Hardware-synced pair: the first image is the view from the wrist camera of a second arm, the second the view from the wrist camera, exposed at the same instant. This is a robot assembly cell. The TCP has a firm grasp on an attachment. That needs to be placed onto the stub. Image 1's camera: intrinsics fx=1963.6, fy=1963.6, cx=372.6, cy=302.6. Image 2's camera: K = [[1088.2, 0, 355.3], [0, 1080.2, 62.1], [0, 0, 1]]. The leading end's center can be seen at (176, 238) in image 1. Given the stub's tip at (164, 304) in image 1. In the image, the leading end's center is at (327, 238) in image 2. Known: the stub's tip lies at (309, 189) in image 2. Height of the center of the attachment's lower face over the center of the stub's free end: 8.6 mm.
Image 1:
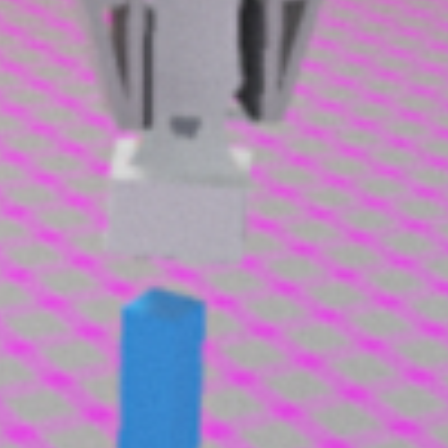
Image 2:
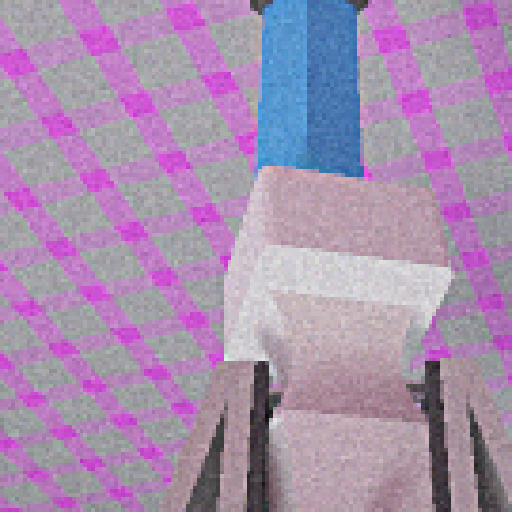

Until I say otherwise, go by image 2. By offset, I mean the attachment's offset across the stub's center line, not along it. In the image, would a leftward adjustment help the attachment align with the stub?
Yes
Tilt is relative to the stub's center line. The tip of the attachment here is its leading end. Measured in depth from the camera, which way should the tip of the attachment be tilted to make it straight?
Toward the camera
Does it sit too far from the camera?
No.
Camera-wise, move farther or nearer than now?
Farther
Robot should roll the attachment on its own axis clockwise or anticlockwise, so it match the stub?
clockwise
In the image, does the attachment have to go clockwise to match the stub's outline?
Yes.
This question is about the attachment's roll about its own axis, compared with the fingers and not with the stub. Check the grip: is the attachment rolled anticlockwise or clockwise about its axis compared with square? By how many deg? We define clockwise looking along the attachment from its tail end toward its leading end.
16 degrees clockwise
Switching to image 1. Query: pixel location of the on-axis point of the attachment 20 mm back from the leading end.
(188, 91)
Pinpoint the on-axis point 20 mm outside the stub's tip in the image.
(168, 162)
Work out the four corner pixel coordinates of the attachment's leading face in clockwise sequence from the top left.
(113, 211), (243, 222), (243, 266), (104, 254)
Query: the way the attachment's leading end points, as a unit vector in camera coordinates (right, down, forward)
[-0.11, 0.93, 0.35]
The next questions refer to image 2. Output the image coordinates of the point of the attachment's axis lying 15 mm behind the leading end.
(338, 362)
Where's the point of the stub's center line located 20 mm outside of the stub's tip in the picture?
(308, 348)
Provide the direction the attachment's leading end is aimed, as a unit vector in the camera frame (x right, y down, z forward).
[-0.09, -0.61, 0.79]
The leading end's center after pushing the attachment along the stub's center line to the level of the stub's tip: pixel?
(326, 175)
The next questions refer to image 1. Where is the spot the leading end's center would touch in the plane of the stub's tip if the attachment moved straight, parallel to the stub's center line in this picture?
(174, 296)
